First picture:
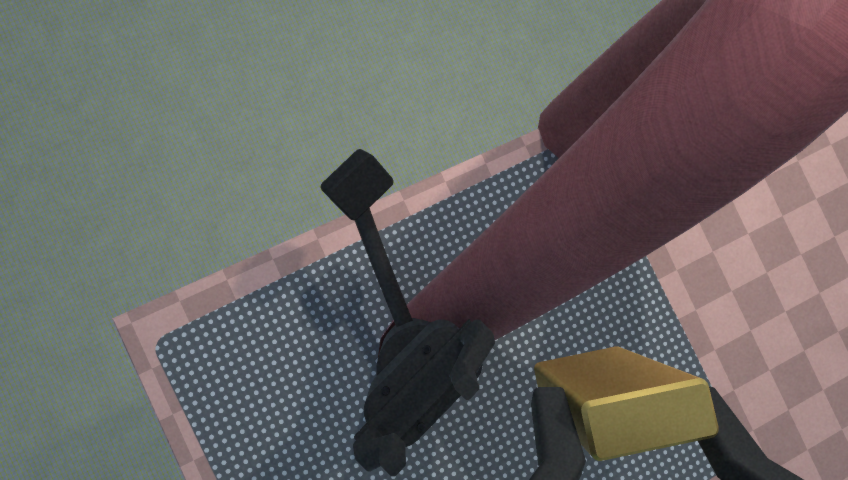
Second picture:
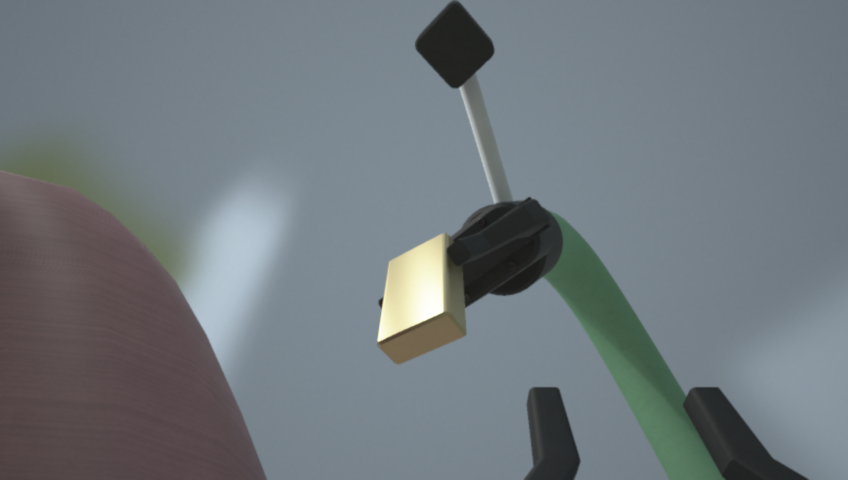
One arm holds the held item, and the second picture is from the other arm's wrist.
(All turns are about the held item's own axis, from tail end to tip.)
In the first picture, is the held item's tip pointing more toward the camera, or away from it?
Away
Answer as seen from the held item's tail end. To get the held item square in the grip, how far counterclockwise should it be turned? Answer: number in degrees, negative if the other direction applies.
-11.4
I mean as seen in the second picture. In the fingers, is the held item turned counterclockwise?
No
